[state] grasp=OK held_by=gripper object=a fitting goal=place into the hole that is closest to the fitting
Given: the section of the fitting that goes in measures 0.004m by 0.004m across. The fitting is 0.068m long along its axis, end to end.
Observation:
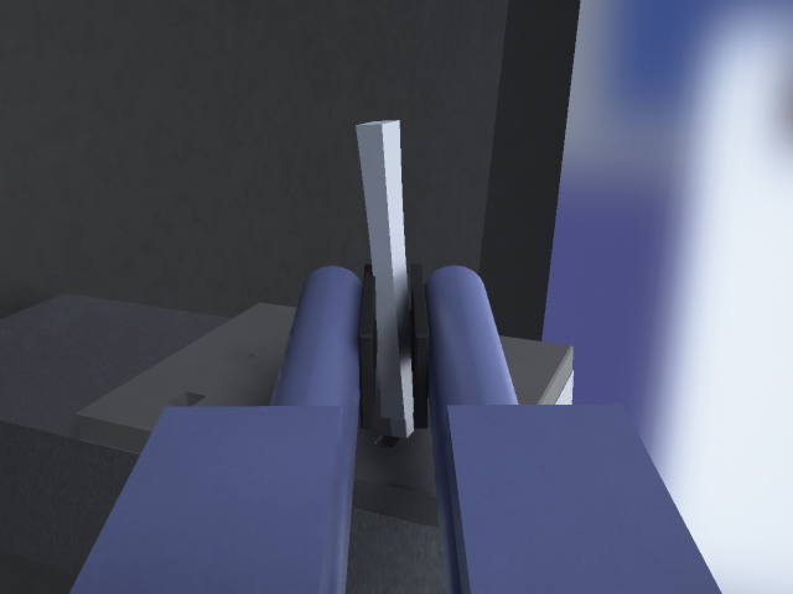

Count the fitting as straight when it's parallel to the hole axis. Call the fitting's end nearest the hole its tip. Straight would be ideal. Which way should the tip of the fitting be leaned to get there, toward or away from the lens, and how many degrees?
Away from the lens, 4°

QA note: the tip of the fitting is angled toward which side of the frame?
Right

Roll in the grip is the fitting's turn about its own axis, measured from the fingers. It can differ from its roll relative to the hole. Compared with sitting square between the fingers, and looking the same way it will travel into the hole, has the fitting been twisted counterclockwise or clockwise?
clockwise

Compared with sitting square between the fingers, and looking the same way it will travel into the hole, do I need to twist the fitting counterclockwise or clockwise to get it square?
counterclockwise

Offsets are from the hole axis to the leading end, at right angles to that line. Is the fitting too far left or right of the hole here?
right

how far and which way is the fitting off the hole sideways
3.5 mm right

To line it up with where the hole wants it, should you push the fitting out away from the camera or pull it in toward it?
Push out

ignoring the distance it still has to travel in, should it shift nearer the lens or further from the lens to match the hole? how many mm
further from the lens, 1.2 mm
